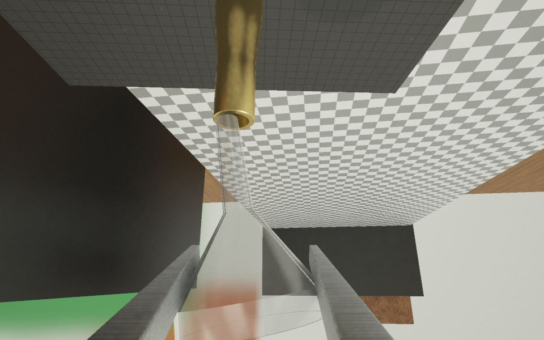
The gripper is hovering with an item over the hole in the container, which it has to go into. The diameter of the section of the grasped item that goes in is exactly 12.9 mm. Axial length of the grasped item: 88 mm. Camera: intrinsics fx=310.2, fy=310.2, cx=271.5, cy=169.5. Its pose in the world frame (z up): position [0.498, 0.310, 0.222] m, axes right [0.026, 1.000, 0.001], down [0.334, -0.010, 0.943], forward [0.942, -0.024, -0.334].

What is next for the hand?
Tilt the item's back end 9.2 degrees left, pivoting on its tip. Move the item 3.5 mm right and 4.0 mm away from the camera. Then slide it straight in.
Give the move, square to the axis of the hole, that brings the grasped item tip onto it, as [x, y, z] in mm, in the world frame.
[4.5, 2.8, 0.0]
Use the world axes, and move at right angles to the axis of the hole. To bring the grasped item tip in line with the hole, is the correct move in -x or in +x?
+x
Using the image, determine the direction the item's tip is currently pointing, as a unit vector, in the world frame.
[-0.01, -0.16, -0.99]
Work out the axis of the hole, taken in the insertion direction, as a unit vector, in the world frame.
[0.00, 0.00, -1.00]
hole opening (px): [233, 121]
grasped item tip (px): [226, 120]
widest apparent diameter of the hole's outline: 31 px
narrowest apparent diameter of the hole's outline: 15 px
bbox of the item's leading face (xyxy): [215, 114, 237, 125]
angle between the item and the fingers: 60.4 degrees
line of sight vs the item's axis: 60.6 degrees
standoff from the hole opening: 1.9 mm
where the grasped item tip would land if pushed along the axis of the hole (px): [226, 116]
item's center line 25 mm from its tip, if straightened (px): [223, 170]
